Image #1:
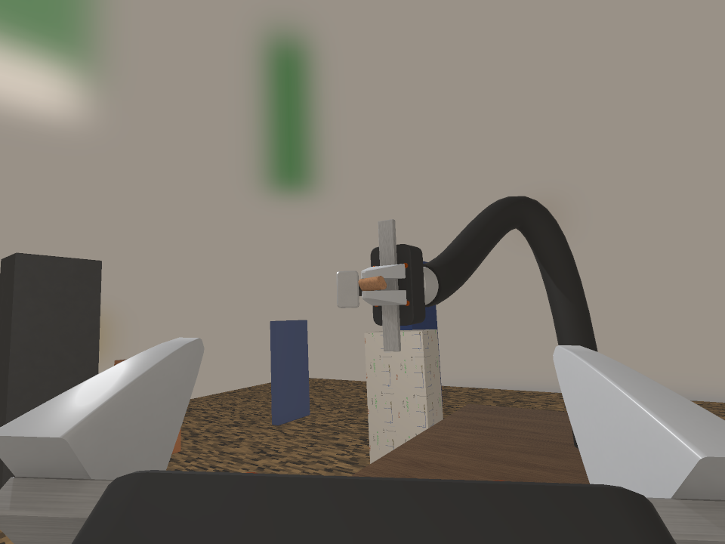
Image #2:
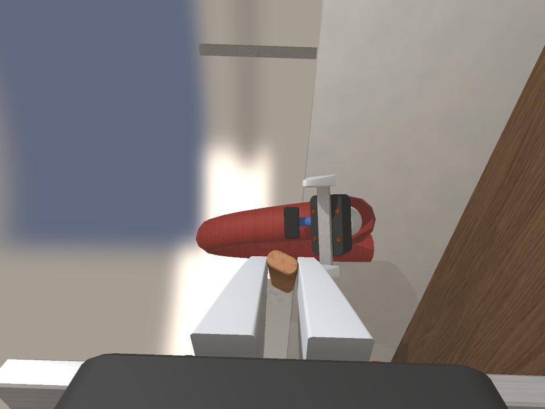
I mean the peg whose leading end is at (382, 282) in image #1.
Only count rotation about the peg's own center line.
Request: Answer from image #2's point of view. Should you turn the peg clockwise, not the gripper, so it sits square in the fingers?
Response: no

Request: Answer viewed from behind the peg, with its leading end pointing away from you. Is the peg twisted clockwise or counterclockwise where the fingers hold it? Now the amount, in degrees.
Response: 25.4° clockwise
